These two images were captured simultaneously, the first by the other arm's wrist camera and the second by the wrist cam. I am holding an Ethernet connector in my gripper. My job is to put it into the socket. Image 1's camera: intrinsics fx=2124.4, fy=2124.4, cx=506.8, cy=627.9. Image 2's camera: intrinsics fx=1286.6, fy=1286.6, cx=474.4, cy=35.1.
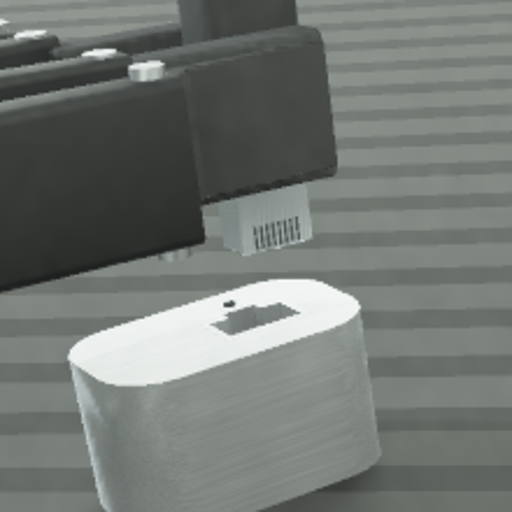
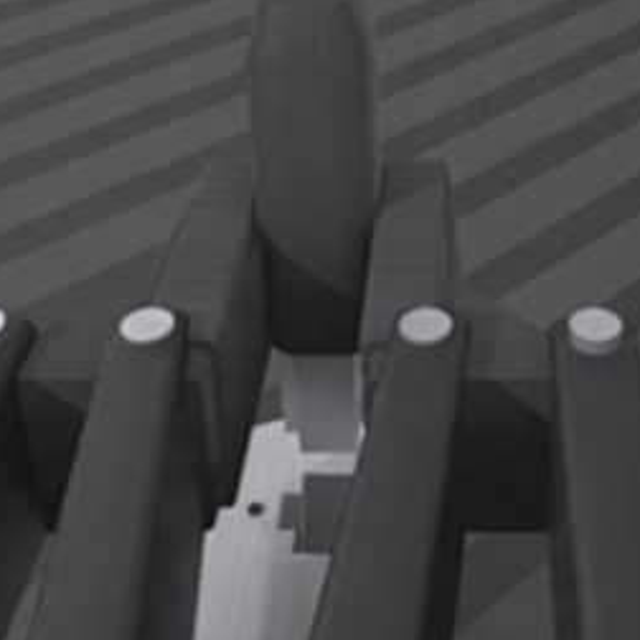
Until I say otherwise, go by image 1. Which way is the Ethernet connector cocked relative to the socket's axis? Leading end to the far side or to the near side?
Near side
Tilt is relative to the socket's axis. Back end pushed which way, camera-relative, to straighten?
Toward the camera.
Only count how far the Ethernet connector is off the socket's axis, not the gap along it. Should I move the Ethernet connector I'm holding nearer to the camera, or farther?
I should move it nearer.
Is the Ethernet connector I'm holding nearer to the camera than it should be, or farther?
It's farther than it should be.
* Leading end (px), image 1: (268, 244)
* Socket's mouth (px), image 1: (255, 319)
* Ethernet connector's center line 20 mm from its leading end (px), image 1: (251, 110)
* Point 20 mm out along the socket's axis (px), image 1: (233, 191)
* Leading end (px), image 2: (334, 420)
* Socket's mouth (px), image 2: (327, 512)
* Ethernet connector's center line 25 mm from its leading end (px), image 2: (323, 241)
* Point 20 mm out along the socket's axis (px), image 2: (326, 385)
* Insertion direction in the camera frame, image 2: [-0.04, 0.88, 0.46]
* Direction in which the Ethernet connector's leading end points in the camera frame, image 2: [0.00, 0.91, 0.41]
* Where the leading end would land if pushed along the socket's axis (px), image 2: (334, 486)
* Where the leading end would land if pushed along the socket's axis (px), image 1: (279, 312)
